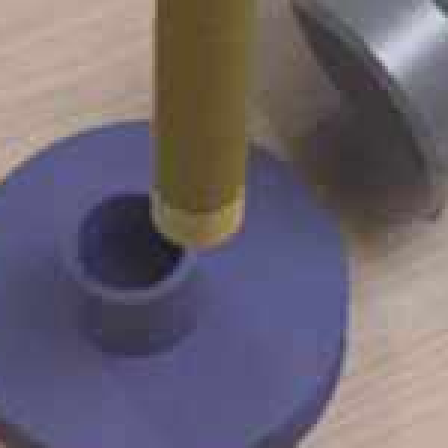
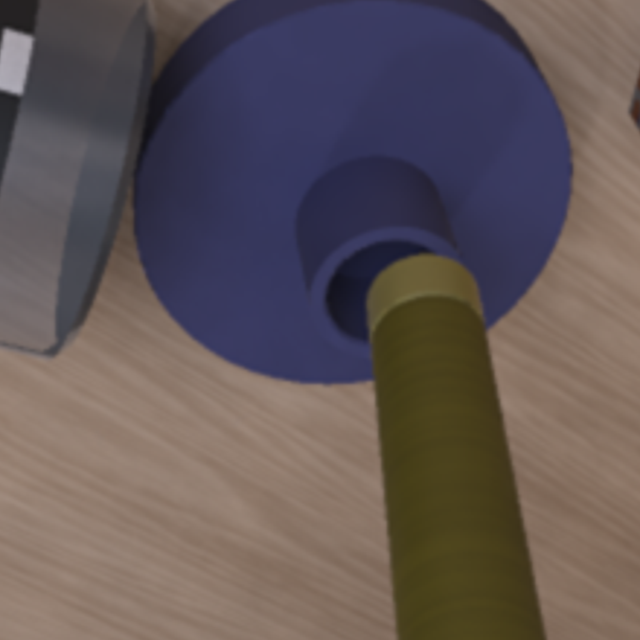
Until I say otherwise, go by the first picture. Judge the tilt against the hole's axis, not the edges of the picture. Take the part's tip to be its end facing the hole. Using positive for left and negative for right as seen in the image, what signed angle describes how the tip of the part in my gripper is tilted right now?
3°

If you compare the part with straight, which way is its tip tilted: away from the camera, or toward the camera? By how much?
Toward the camera, 5 degrees

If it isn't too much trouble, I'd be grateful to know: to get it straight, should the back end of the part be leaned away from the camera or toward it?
Toward

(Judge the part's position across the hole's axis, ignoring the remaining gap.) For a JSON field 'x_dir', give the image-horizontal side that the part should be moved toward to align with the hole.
left

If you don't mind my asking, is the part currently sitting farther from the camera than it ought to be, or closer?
closer

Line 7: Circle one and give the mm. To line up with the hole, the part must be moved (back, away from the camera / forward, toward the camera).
Back, away from the camera, 7.6 mm

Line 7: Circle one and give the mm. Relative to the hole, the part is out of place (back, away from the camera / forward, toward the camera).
Forward, toward the camera, 7.6 mm
